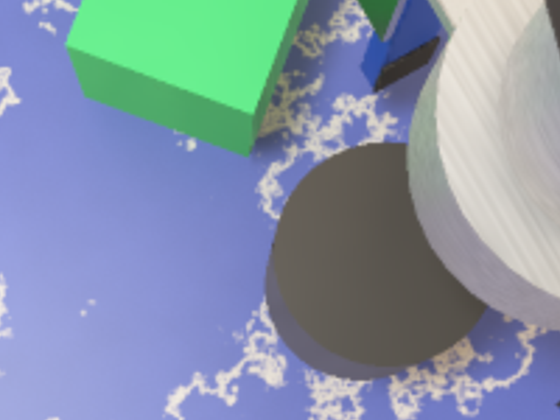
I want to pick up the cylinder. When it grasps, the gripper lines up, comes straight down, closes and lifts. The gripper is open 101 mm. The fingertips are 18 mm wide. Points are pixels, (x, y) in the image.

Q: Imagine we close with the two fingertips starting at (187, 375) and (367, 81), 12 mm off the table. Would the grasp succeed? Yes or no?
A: No
